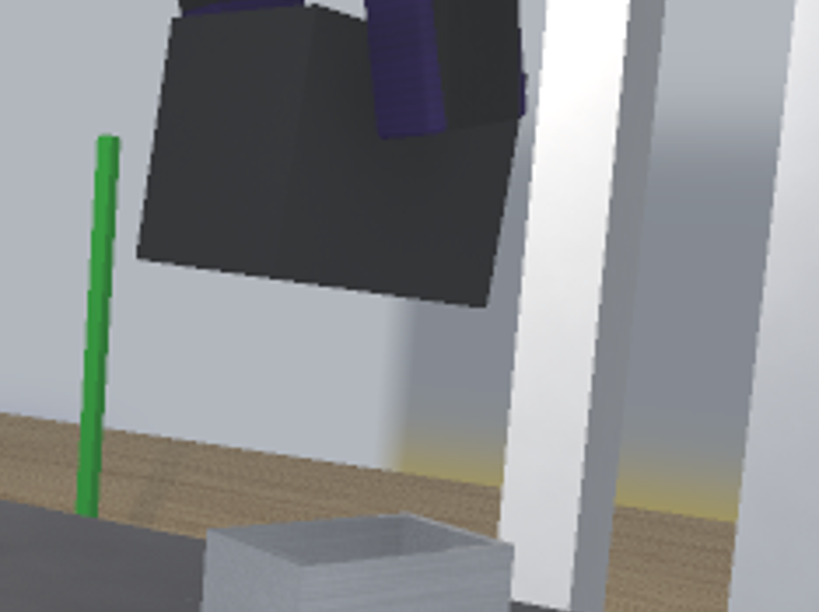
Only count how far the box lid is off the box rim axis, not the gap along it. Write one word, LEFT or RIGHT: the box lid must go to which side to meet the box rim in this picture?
RIGHT

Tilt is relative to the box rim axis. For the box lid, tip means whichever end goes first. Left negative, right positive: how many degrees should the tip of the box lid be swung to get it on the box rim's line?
5°

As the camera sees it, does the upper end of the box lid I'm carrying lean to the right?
Yes

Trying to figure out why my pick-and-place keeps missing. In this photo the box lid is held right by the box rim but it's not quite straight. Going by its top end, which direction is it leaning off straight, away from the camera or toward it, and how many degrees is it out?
Away from the camera, 2°

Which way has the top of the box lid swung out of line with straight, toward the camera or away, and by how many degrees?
Away from the camera, 2°
